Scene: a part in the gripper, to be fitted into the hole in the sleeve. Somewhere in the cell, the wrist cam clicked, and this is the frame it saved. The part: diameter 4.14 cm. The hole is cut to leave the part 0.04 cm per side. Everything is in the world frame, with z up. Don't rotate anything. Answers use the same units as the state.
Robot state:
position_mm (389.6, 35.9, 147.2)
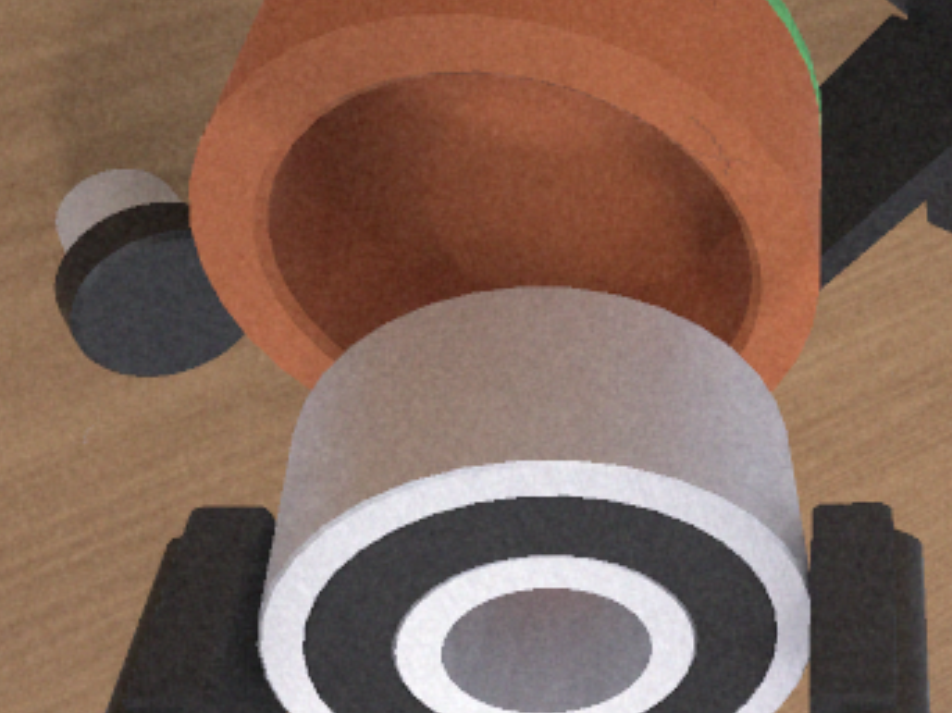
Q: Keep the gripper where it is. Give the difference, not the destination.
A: (0.0, 0.0, 0.0)
